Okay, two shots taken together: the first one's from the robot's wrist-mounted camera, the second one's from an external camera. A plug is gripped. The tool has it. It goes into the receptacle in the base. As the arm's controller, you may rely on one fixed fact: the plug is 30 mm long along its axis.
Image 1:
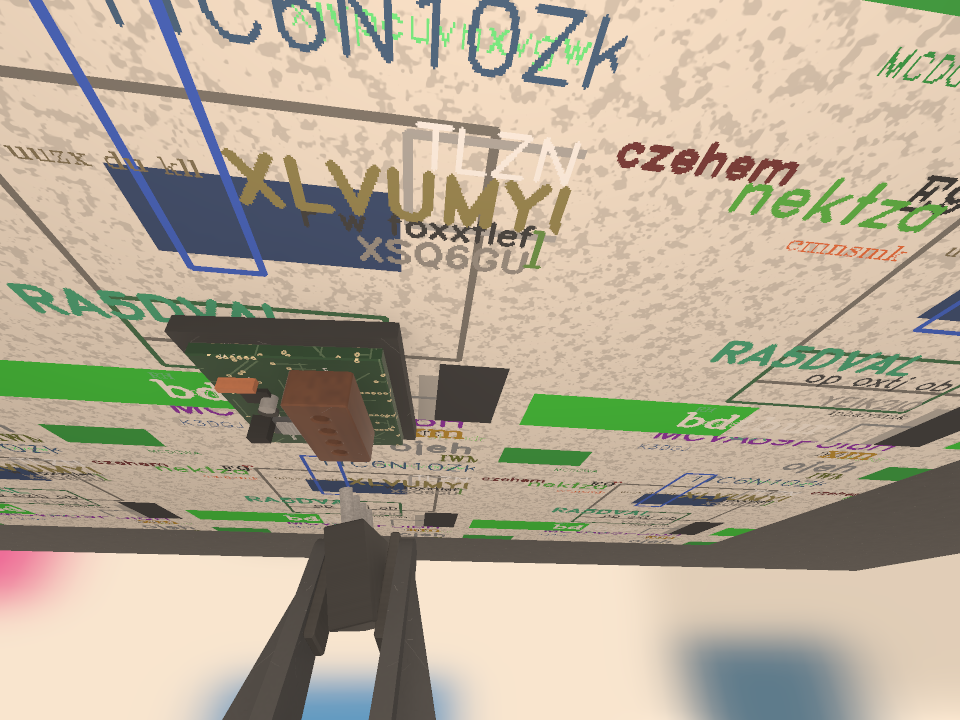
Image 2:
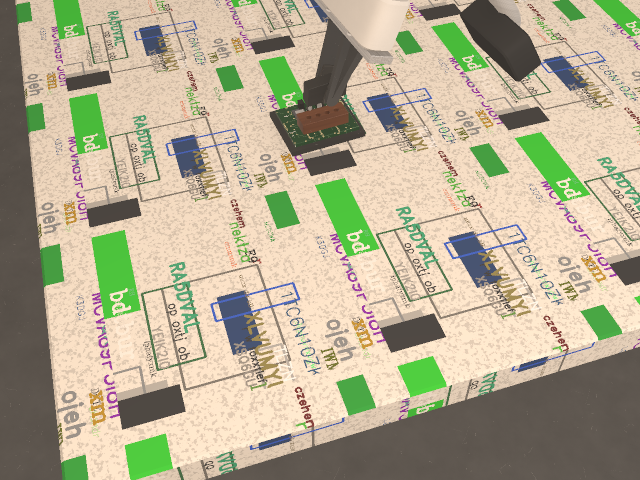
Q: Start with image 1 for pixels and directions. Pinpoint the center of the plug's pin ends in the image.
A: (356, 500)
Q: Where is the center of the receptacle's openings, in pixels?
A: (331, 437)
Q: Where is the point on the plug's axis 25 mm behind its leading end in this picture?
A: (365, 603)
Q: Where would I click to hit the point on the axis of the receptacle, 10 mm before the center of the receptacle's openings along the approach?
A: (324, 472)
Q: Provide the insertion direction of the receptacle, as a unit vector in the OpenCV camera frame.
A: [0.00, -0.85, 0.53]
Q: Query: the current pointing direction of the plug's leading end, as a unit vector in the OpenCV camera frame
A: [-0.22, -0.84, 0.49]
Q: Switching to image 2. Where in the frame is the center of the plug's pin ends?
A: (323, 104)
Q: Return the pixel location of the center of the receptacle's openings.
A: (322, 113)
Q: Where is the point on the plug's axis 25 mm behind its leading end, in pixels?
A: (325, 83)
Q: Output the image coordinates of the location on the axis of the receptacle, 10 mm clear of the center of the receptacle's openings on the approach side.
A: (322, 103)
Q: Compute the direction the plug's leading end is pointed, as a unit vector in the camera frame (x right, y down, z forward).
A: [-0.06, 0.49, 0.87]
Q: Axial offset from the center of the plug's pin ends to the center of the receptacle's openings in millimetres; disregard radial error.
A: 16.7 mm
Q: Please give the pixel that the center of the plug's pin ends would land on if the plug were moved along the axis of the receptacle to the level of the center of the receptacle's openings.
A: (323, 120)
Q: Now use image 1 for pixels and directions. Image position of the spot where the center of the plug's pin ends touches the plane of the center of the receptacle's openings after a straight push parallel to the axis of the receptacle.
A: (365, 441)
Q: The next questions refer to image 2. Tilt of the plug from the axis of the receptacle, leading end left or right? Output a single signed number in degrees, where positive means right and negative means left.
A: -4
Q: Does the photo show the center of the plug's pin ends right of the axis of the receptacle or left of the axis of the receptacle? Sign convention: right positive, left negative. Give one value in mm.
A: +1.0
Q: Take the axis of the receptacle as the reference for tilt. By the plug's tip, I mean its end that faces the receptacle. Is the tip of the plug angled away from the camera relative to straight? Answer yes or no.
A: yes
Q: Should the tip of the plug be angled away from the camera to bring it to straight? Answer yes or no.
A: no
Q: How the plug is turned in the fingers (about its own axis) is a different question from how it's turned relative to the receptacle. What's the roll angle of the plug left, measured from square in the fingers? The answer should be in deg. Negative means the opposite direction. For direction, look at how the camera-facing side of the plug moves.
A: 0
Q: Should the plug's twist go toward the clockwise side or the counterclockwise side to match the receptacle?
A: clockwise
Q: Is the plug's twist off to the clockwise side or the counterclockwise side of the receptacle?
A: counterclockwise
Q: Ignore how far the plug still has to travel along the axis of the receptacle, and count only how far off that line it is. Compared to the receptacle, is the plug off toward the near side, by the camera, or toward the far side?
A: Toward the near side, 9.4 mm.
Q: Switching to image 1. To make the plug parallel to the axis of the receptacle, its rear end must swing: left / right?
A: left
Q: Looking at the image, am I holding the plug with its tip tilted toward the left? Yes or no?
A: Yes
